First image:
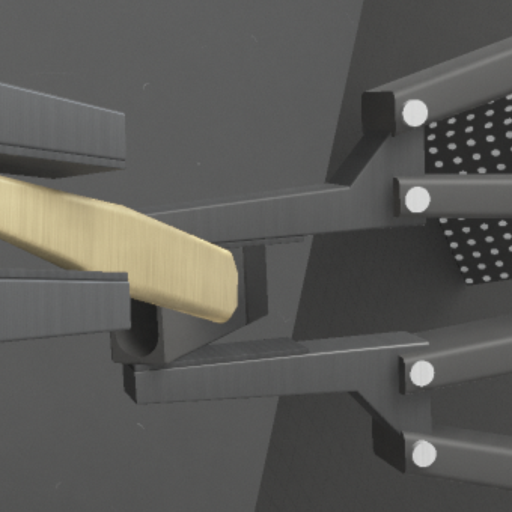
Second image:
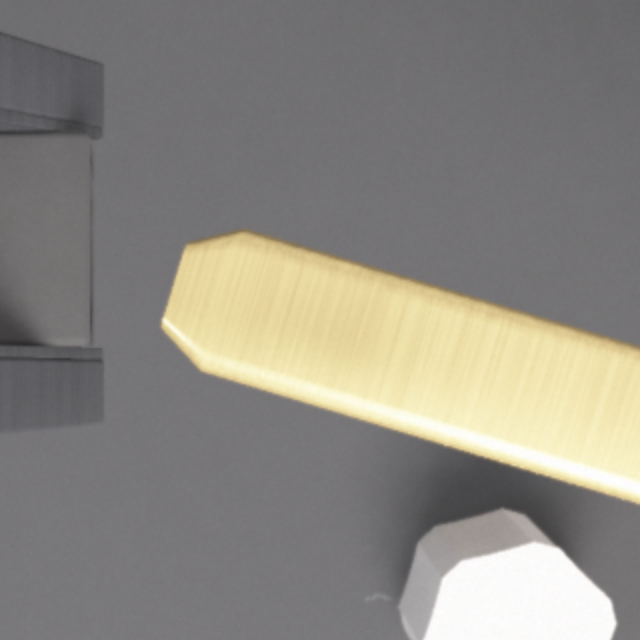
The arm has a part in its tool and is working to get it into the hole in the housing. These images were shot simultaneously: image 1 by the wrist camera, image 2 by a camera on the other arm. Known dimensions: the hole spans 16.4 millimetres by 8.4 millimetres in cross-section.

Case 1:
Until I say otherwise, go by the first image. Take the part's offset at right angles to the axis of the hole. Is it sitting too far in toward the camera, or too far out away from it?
Too far in toward the camera
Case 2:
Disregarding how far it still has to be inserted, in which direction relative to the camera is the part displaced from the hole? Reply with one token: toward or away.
toward
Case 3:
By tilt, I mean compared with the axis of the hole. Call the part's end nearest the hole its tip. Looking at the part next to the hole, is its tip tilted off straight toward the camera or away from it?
Its tip is tilted off away from the camera.
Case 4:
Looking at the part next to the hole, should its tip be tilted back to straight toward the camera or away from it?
Its tip should be tilted back toward the camera.
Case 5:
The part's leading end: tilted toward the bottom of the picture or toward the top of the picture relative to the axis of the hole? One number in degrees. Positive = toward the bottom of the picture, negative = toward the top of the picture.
15
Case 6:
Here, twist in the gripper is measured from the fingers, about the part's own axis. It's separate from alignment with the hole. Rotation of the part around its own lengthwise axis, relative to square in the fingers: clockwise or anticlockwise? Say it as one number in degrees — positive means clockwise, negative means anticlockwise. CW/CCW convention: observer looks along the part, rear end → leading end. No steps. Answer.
1
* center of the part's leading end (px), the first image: x=230, y=289
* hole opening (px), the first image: x=135, y=310
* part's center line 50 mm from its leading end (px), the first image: x=84, y=237
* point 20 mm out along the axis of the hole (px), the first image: x=78, y=332
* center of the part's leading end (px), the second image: x=174, y=285
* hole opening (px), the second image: x=91, y=243
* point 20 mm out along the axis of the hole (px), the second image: x=311, y=243
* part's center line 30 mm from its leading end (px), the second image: x=543, y=396
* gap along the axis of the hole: 7.2 mm
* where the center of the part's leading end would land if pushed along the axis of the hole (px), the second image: x=83, y=285
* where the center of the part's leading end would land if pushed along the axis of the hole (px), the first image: x=247, y=282
